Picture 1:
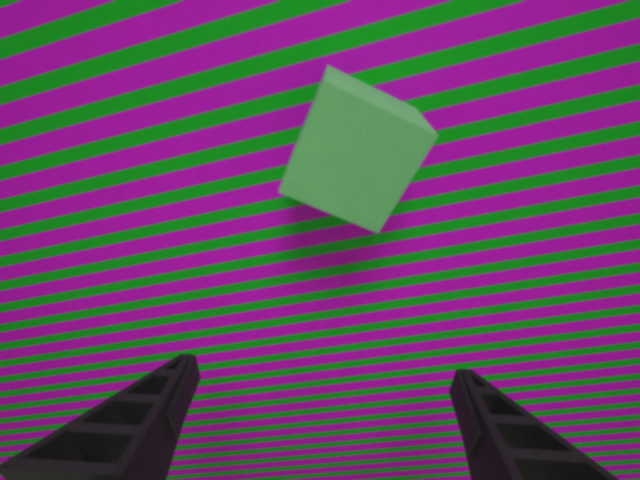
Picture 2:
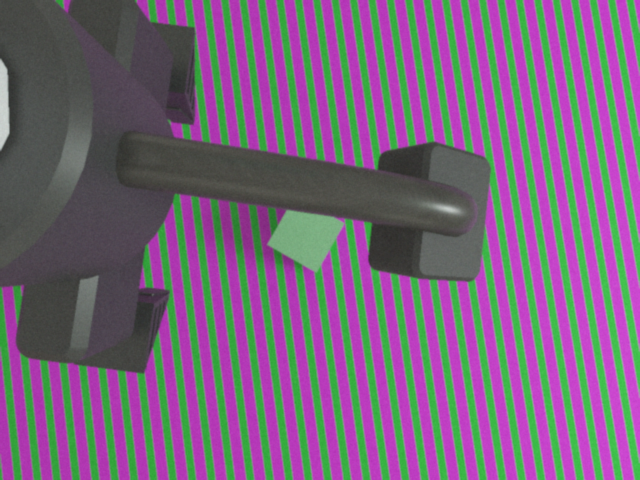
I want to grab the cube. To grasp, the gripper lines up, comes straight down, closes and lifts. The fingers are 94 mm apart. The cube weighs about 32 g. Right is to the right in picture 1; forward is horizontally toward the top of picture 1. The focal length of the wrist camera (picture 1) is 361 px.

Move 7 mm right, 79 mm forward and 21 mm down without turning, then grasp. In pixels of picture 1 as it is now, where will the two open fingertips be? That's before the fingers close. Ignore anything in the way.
(197, 139) and (506, 151)

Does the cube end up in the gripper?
Yes.
